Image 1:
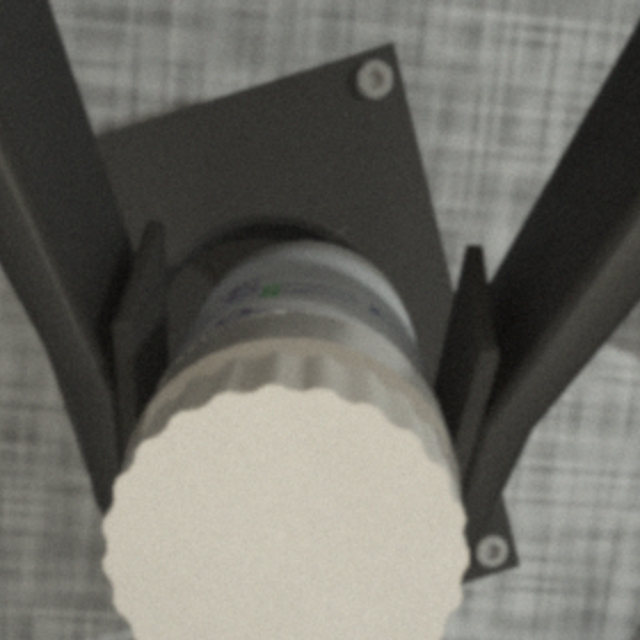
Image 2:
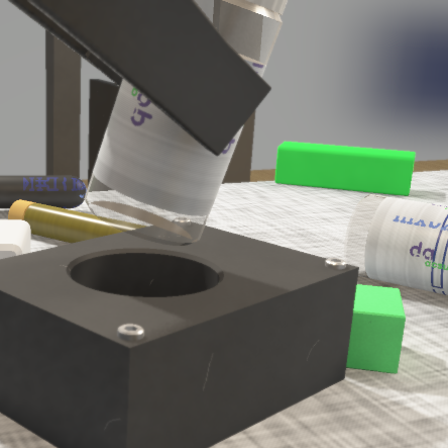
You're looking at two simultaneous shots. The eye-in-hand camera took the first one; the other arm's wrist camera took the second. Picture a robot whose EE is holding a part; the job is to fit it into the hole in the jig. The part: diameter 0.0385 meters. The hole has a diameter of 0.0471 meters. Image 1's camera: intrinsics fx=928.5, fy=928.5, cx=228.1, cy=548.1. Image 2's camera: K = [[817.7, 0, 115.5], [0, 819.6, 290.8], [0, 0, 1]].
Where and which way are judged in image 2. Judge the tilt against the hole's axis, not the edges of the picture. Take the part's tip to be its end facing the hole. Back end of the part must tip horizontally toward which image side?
Left
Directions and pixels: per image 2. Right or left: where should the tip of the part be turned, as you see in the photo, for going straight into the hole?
right
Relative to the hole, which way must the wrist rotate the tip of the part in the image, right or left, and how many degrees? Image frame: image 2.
Right, 17 degrees
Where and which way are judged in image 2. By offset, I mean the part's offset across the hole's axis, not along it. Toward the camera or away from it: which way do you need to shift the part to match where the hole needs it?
Toward
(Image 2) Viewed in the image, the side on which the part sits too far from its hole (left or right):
Left
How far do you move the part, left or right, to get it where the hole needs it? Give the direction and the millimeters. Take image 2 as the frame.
1.8 mm right
